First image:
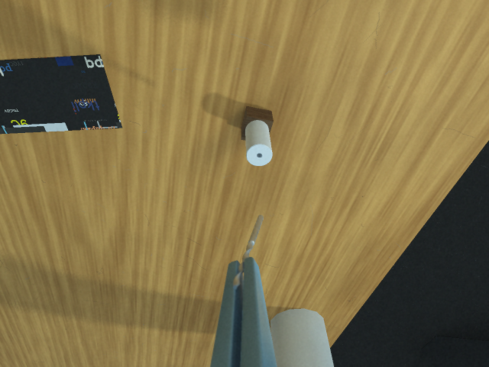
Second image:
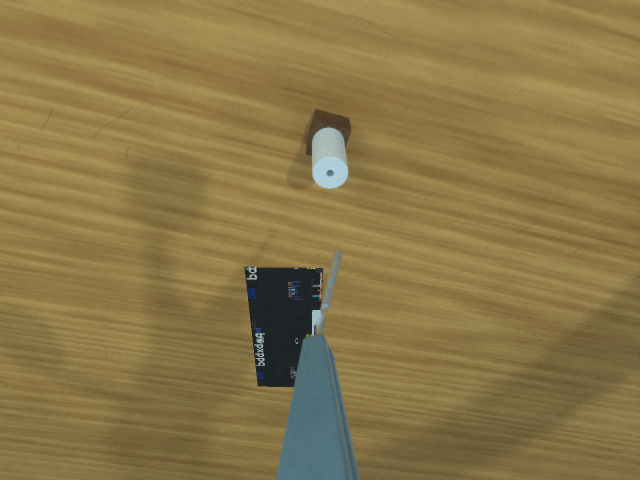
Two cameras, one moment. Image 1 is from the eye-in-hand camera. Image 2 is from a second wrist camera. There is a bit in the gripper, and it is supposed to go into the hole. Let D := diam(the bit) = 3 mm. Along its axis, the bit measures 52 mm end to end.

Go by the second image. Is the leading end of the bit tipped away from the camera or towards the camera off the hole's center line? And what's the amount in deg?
Towards, 13°
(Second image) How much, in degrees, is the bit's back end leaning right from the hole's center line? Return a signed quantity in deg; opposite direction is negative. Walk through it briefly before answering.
Leading end at (338, 252)
30 mm back along its center line: (320, 324)
If it were straight, that would be at (343, 313)
The difference has a component of 23.8 px left
At about 3.12 px/mm, that's 23.8 / 3.12 = 7.6 mm
Its back end leans asin(7.6 / 30) = 15° that way, so its leading end points right
=> -15
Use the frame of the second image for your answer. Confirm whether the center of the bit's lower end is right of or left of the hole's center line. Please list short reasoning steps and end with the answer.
Leading end at (338, 252), hole at (330, 173)
Gap along the axis ≈ 54.7 mm
Pushed straight in, it lands at (332, 177)
Its miss has a component of 2.3 px right
Scale that way ≈ 2.14 px/mm
Offset = 2.3 / 2.14 = 1.1 mm
=> Right
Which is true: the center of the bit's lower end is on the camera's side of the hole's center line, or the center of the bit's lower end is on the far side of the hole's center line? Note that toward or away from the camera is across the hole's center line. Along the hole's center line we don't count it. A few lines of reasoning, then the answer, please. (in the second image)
The second image: leading end at (338, 252), hole at (330, 173)
The first image: leading end at (260, 217), hole at (259, 155)
Let g be the gap along the axis, d the offset away from the second image's camera, and s the offset to the right in the second image
s ≈ 1.1 mm
In the second image it looks 28.9 mm out along the axis: 0.5 g + 0.87 d = 28.9
In the first image it looks -2.1 mm across the axis (right is positive): -1.0 d + 0.04 s = -2.1
Solving: g = 54.1 mm, d = 2.1 mm
=> Far side
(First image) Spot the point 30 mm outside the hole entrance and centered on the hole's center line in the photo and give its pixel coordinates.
(262, 184)
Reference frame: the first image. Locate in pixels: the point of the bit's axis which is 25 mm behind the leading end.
(250, 245)
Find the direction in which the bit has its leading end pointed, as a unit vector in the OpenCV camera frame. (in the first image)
[0.25, -0.41, 0.88]
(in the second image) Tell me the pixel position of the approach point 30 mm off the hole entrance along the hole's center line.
(332, 210)
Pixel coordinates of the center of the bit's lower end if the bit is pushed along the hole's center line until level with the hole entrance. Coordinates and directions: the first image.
(256, 157)
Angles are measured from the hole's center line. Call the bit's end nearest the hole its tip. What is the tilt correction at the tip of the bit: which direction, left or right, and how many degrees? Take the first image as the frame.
Left, 13°
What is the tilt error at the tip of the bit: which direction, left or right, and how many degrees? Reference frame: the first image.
Right, 13°
